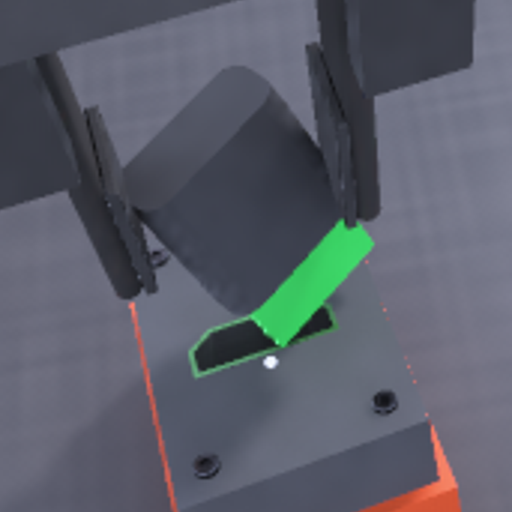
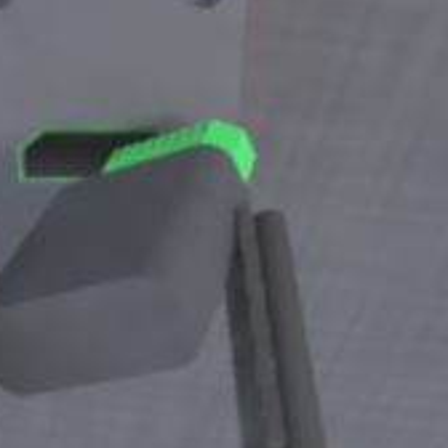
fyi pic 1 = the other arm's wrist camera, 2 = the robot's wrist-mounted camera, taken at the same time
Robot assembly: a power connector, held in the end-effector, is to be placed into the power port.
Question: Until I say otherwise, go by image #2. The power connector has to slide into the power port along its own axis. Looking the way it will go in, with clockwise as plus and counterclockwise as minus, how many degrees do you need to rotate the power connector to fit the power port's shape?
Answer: +25.1°
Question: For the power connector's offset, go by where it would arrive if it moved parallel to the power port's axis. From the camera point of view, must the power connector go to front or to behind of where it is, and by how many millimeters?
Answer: To behind, 0.8 mm
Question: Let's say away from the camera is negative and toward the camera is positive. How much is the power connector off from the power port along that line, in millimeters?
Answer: +0.8 mm
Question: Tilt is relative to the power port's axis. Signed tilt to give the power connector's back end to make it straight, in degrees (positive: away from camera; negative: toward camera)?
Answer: -3.1°
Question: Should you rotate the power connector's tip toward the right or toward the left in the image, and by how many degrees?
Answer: Toward the left, 17.0°
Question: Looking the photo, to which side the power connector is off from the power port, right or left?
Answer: Right
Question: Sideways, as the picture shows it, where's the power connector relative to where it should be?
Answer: Too far right
